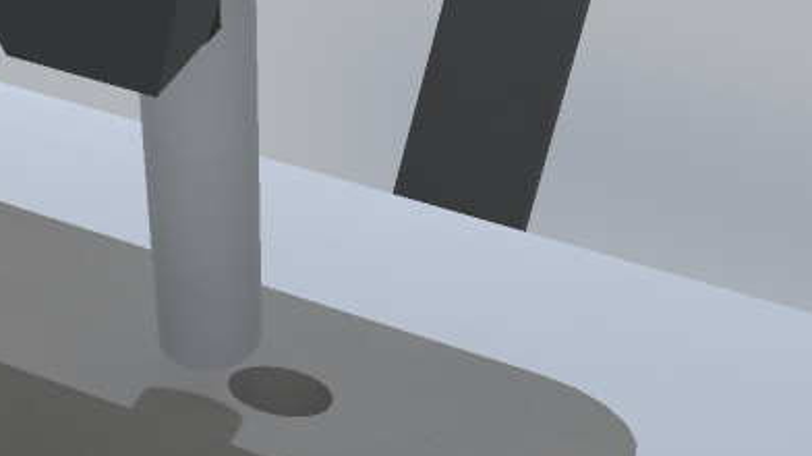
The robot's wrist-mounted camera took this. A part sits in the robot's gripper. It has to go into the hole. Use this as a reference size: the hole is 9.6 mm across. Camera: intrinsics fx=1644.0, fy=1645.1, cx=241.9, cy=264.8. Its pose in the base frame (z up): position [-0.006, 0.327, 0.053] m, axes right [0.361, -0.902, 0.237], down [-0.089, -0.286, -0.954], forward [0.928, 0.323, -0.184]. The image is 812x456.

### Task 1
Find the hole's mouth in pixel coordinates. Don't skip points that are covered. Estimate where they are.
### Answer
[280, 390]
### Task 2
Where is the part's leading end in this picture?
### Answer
[210, 333]
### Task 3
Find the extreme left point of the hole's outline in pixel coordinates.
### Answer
[227, 381]
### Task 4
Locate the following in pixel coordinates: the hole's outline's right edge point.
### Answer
[333, 400]
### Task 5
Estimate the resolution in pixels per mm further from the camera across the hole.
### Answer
5.0
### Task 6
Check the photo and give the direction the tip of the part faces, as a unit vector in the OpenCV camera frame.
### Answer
[0.02, 0.74, 0.67]
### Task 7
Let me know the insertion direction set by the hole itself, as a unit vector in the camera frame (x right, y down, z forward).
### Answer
[-0.15, 0.91, 0.38]
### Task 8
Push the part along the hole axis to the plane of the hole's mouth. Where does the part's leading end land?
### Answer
[202, 381]
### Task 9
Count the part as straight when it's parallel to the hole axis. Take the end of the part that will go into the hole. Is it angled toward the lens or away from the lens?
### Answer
Away from the lens
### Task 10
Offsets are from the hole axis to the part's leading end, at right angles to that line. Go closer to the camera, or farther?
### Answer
Farther.
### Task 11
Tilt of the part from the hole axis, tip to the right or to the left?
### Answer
right
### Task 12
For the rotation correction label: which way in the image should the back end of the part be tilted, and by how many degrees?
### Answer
Right, 8°
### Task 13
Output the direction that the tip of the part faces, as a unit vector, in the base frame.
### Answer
[0.56, -0.01, -0.83]
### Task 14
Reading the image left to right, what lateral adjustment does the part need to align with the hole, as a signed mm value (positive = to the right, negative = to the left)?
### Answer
+7.0 mm
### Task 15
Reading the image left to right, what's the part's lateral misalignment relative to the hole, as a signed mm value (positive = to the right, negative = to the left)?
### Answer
-7.0 mm
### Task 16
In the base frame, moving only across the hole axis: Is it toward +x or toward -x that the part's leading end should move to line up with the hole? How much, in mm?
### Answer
+x, 3.1 mm
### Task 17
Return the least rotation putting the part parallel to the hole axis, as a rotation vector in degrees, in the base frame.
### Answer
[1, 22, 0]
